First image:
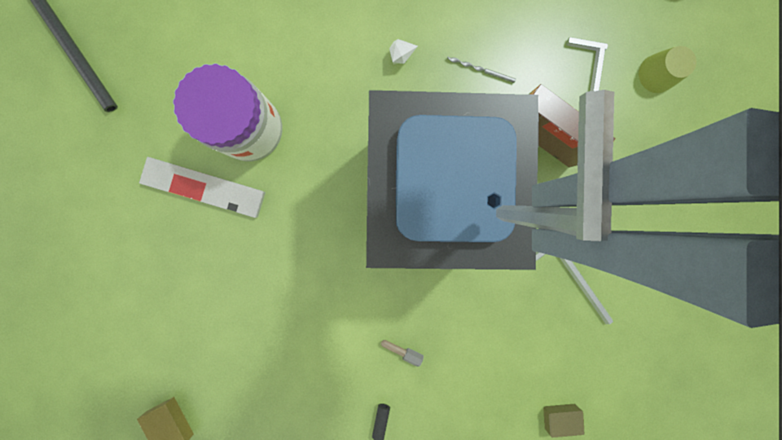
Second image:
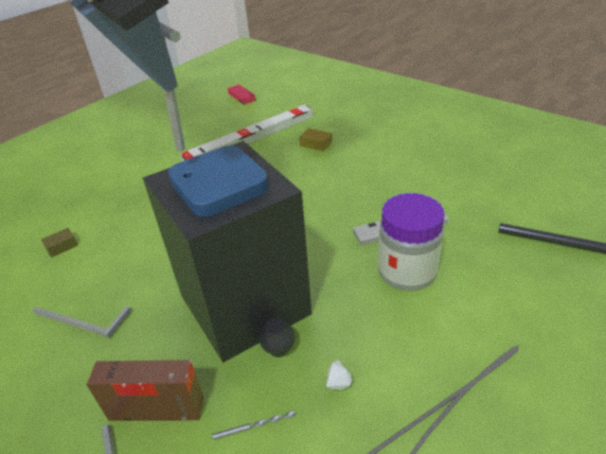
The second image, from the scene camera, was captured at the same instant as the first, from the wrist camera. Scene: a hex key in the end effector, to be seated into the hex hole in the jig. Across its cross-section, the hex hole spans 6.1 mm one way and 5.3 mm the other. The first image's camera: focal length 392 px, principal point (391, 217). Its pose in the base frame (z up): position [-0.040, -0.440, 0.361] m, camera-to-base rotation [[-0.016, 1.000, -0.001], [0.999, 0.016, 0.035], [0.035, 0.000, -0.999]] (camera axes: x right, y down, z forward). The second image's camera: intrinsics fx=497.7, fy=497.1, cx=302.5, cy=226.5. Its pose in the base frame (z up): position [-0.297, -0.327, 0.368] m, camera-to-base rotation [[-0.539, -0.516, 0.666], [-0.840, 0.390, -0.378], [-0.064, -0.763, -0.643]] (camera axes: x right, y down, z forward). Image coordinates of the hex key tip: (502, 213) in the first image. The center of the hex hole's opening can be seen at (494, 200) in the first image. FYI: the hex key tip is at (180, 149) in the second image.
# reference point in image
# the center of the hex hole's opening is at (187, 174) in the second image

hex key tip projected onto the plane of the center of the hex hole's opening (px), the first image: (491, 213)

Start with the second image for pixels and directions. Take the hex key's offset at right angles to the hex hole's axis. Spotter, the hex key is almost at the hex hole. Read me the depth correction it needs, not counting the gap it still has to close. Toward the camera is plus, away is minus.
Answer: +5 mm
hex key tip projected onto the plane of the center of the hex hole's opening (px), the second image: (186, 170)

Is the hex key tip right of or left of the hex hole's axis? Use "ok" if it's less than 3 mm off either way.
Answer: ok
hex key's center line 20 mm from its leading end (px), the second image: (174, 117)

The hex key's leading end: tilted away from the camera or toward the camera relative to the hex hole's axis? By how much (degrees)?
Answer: 3° toward

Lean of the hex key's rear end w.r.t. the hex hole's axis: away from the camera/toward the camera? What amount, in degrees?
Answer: 3° away
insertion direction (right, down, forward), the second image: [0.06, 0.76, 0.64]
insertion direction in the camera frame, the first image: [-0.04, 0.00, 1.00]

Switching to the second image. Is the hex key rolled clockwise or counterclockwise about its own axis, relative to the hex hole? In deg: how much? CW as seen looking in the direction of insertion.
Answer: 1° counterclockwise
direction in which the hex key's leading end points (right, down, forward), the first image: [0.04, -0.04, 1.00]
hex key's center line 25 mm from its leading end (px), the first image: (523, 215)
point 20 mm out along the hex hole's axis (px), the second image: (180, 145)
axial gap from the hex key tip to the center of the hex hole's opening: 14 mm
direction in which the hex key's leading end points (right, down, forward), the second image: [0.03, 0.81, 0.58]
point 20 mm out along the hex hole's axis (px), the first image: (511, 198)

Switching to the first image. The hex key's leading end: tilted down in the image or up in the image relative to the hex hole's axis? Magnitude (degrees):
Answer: 2° up

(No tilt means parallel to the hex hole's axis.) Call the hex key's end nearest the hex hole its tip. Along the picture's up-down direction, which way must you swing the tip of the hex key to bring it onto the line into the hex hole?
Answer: Downward

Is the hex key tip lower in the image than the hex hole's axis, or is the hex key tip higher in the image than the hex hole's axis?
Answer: lower

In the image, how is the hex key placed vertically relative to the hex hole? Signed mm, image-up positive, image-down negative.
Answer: -5 mm

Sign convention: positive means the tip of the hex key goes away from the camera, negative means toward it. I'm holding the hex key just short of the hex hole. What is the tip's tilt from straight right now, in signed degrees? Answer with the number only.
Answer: 4

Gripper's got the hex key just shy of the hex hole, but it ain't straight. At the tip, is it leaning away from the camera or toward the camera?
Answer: Away
